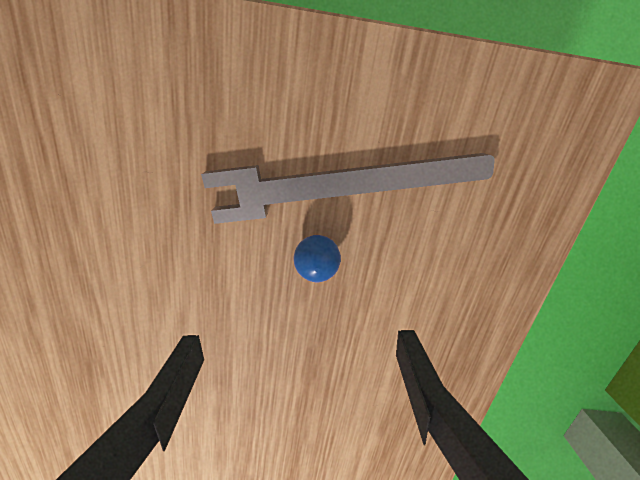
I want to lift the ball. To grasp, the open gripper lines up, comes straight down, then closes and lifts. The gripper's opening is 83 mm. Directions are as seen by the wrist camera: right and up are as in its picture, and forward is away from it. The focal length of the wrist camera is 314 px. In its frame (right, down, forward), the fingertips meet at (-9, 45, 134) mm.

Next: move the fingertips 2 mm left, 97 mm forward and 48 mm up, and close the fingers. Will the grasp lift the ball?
No

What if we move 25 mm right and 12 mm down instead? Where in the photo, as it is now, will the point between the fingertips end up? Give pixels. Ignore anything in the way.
(357, 372)

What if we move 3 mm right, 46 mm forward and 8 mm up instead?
(309, 303)
